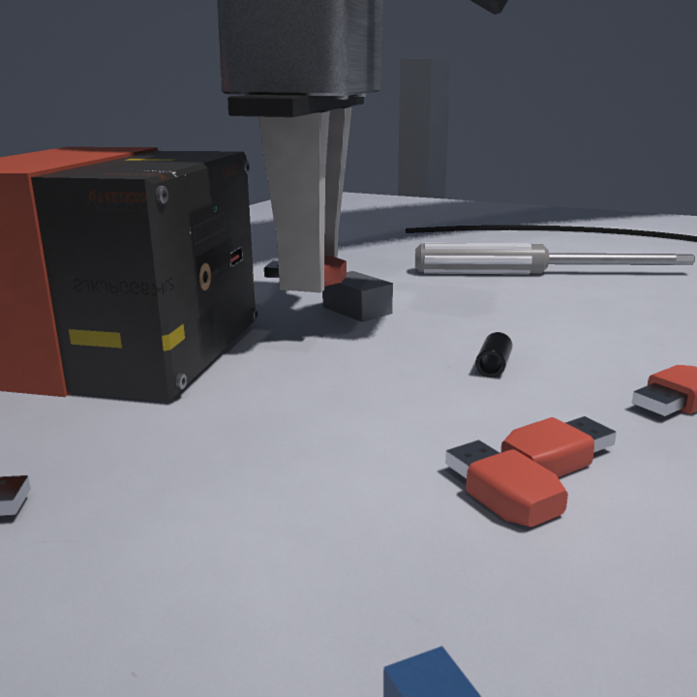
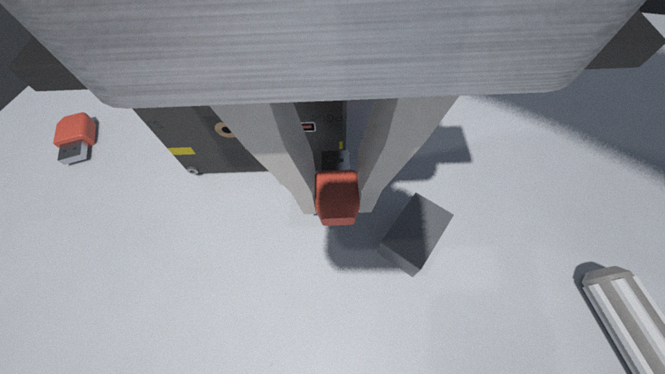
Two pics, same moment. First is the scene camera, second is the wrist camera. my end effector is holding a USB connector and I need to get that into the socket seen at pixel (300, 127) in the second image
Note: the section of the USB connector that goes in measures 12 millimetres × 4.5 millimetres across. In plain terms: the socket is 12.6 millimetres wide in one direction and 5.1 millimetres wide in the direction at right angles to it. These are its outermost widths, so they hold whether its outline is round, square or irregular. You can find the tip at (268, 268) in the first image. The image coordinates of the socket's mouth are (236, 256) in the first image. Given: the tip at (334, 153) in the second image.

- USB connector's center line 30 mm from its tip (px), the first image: (336, 271)
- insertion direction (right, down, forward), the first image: [-0.97, -0.07, 0.22]
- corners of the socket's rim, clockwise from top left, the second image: (284, 123), (314, 122), (315, 130), (286, 131)
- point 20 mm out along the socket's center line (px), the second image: (298, 165)
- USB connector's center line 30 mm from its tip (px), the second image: (337, 214)
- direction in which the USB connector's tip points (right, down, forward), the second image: [-0.03, -0.86, 0.50]
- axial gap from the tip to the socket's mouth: 8.3 mm
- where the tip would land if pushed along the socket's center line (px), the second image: (334, 138)
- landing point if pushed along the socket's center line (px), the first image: (249, 268)

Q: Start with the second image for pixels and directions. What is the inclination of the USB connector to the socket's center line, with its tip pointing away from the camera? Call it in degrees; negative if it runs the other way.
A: 1

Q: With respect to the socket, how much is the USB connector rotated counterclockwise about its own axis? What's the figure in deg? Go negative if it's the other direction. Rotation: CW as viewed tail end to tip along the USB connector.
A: 0

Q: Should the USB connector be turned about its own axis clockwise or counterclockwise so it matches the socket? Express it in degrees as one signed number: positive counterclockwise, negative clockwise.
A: 0

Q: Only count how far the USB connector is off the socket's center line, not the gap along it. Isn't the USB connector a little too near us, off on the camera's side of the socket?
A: No

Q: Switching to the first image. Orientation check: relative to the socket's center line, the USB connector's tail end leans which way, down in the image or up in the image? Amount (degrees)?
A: up, 1°

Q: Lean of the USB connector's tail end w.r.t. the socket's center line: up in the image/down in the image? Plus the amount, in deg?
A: up, 1°
